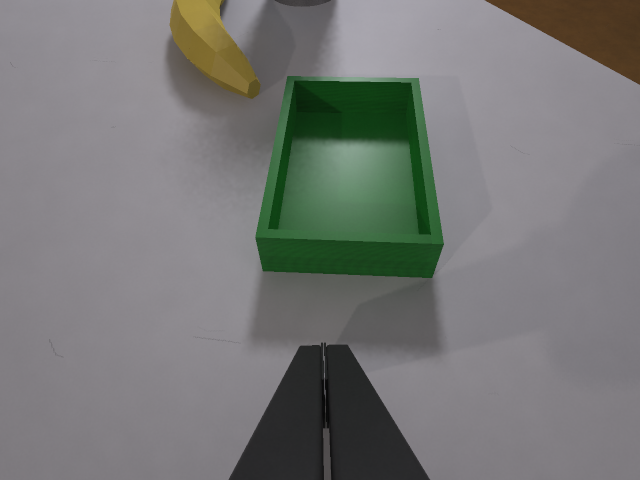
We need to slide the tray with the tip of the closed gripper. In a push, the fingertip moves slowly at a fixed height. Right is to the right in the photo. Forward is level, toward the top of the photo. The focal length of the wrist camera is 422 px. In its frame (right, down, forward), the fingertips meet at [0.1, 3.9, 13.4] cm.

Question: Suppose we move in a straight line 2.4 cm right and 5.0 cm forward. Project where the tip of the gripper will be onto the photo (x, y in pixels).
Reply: [385, 239]

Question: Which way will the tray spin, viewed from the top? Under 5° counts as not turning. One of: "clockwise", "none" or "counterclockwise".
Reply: counterclockwise
